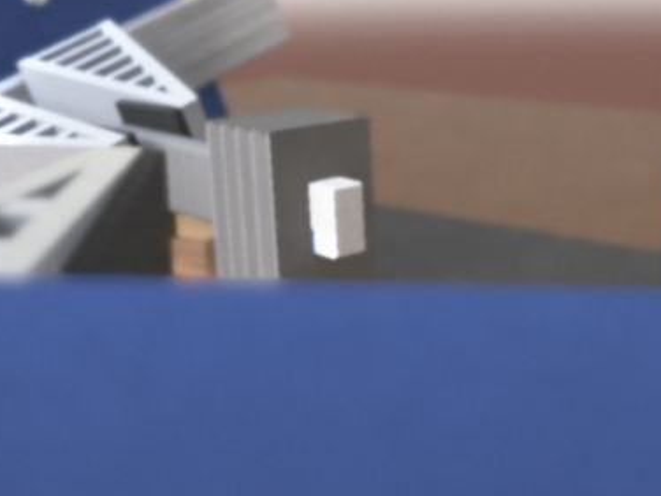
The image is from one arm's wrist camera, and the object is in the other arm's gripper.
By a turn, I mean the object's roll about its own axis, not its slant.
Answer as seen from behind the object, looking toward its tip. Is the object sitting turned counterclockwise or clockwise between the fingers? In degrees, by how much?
19 degrees counterclockwise
